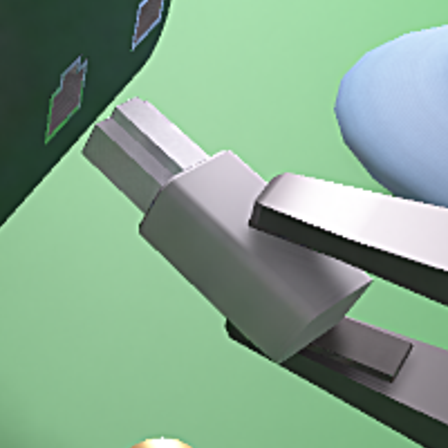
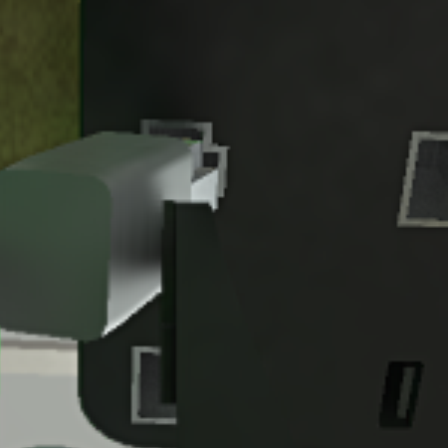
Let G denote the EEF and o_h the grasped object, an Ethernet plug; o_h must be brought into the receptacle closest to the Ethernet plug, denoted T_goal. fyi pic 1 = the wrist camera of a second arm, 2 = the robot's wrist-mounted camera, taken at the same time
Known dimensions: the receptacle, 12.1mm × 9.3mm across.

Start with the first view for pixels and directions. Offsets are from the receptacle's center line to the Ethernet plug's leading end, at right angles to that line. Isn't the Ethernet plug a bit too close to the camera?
Yes
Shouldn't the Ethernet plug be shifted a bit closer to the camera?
No
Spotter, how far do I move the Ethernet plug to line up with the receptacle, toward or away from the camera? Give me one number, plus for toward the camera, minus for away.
-2.3 mm
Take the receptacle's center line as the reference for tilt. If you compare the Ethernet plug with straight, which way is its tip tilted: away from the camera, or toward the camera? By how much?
Away from the camera, 7 degrees
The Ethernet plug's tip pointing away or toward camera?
away
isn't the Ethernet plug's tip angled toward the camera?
no
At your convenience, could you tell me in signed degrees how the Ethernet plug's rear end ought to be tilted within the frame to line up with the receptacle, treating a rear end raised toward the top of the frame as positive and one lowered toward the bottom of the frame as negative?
+24°
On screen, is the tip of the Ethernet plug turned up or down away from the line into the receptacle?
up
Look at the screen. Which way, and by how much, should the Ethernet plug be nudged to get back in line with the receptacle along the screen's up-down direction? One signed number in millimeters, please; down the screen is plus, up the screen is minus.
-1.5 mm
